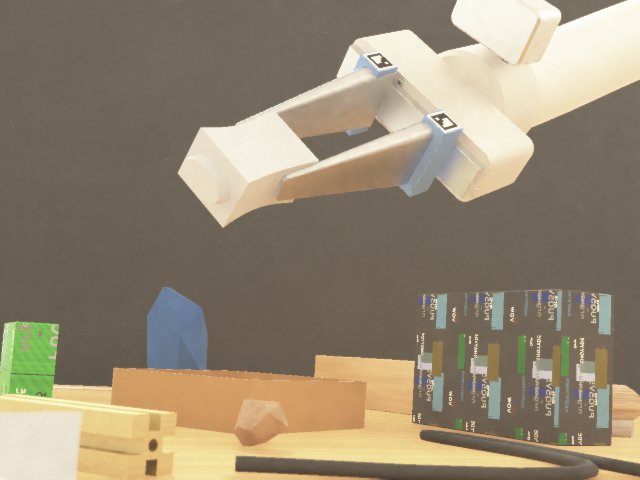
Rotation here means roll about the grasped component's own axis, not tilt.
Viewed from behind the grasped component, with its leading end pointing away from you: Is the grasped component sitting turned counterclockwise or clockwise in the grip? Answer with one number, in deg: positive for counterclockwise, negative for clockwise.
5
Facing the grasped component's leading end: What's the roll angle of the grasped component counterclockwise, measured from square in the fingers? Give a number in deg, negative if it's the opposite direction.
-5
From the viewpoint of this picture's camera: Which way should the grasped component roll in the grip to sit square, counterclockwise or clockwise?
counterclockwise
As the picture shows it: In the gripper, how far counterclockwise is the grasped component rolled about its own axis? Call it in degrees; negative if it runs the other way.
-5
